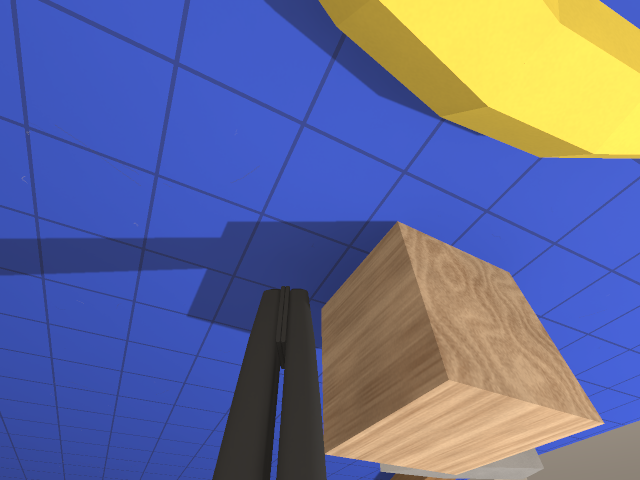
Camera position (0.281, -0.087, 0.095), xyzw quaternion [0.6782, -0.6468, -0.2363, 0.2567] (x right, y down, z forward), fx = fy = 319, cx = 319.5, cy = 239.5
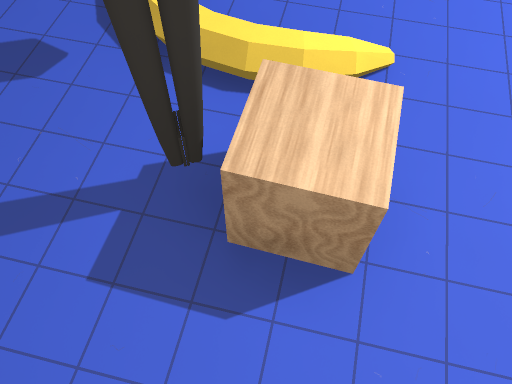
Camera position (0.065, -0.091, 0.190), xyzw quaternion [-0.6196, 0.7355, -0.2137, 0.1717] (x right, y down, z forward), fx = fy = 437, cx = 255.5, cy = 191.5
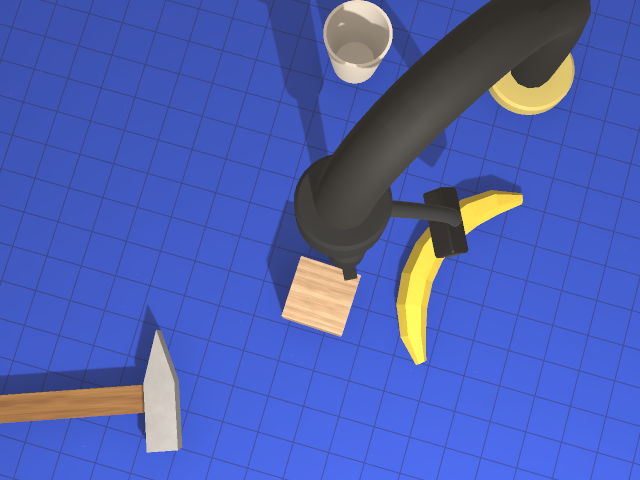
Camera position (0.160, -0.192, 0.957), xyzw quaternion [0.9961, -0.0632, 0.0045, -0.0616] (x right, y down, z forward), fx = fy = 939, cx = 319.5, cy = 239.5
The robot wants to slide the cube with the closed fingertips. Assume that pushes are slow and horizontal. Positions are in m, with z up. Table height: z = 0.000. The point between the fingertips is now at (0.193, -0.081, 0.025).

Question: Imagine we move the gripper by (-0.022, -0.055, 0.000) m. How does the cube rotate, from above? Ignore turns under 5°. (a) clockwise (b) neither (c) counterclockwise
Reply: b

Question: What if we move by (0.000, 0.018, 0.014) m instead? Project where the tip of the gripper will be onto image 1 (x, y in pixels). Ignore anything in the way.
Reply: (228, 335)

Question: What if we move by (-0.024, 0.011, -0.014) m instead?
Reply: (265, 309)

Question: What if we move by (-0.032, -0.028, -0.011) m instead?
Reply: (352, 326)

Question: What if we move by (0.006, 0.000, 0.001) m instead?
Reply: (287, 293)
